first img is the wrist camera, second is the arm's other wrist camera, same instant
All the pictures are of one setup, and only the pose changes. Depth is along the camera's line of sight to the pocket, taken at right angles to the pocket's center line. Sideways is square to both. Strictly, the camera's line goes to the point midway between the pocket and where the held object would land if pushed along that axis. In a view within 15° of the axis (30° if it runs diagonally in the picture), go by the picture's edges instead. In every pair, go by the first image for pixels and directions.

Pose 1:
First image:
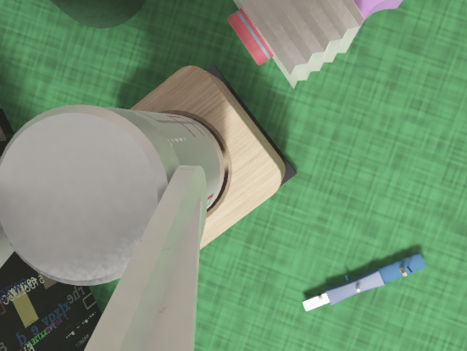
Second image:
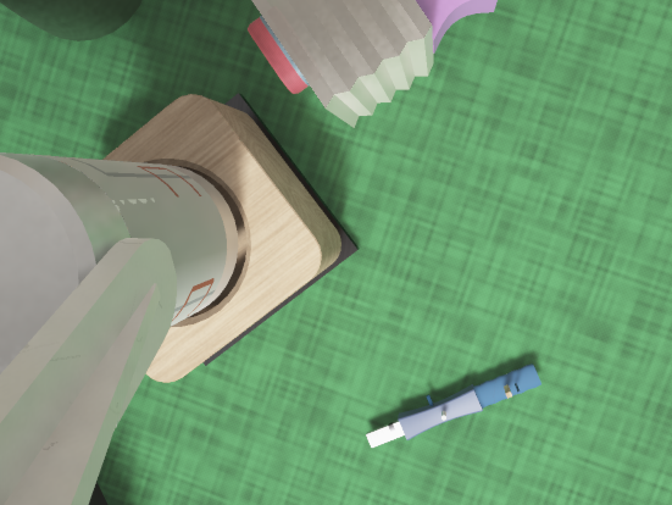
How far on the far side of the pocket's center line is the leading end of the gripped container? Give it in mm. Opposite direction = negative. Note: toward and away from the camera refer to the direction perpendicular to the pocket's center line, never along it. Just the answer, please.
0

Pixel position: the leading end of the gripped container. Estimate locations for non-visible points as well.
[172, 168]

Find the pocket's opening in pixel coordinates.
[173, 169]

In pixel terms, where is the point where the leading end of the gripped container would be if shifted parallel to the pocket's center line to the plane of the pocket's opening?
[174, 167]

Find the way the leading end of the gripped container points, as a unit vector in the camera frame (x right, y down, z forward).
[0.08, -0.05, 1.00]

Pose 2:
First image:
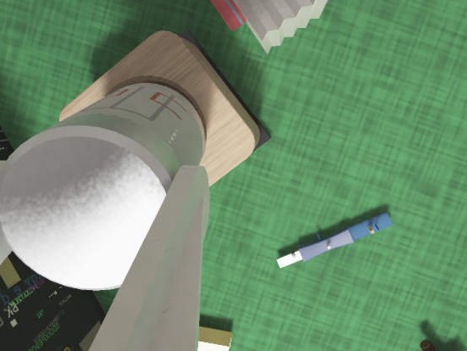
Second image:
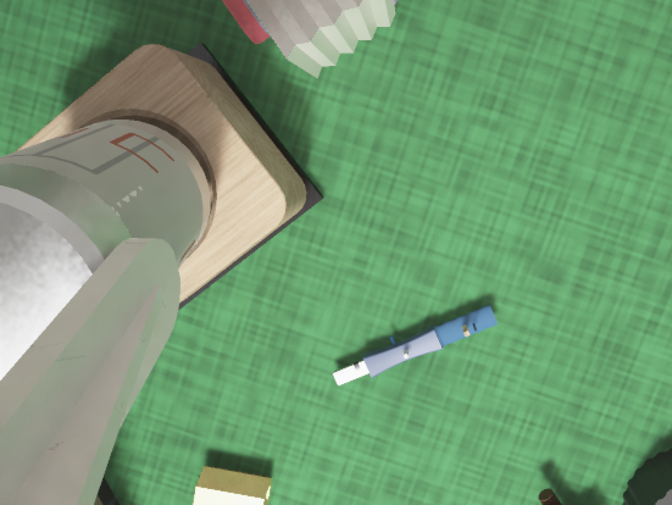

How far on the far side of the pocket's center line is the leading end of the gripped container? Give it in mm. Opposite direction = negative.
-3

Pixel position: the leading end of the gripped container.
[150, 136]

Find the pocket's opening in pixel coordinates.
[149, 134]

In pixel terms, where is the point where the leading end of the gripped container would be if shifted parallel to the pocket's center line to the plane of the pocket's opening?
[156, 134]

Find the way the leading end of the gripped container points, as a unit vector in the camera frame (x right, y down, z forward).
[-0.06, -0.29, 0.95]

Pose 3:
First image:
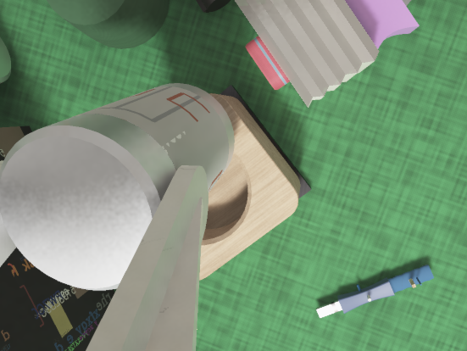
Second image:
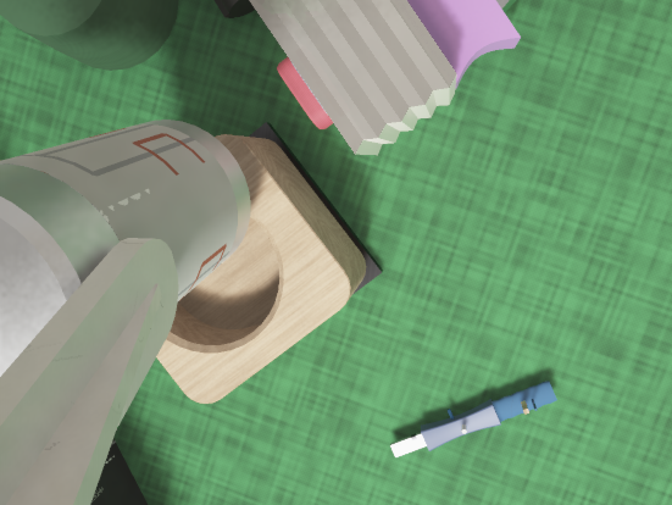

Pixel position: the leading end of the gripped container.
[183, 136]

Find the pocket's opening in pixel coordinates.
[196, 191]

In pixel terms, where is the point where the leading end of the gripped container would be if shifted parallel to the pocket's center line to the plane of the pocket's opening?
[192, 134]

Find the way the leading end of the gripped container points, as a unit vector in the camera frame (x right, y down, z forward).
[0.16, -0.29, 0.94]

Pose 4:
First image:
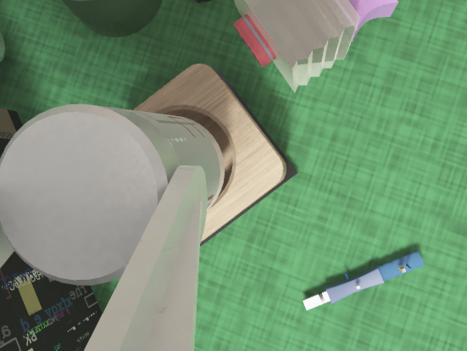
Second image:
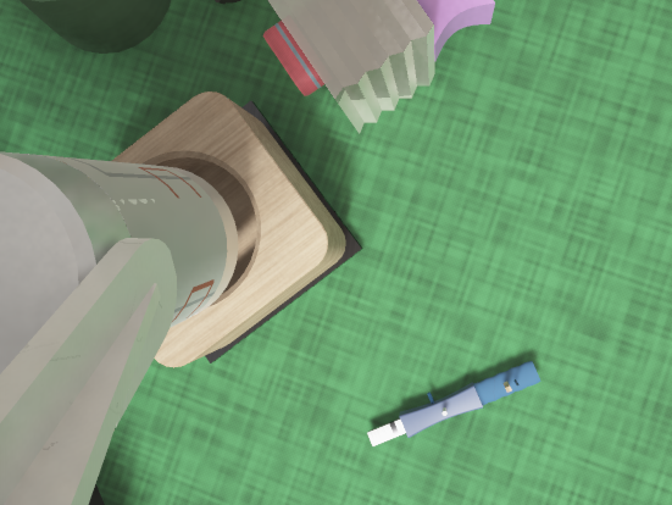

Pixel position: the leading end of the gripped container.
[172, 169]

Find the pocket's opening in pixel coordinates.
[180, 160]

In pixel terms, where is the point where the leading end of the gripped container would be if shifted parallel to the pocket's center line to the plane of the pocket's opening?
[180, 169]

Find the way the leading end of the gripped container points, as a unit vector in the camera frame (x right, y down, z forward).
[0.08, -0.04, 1.00]
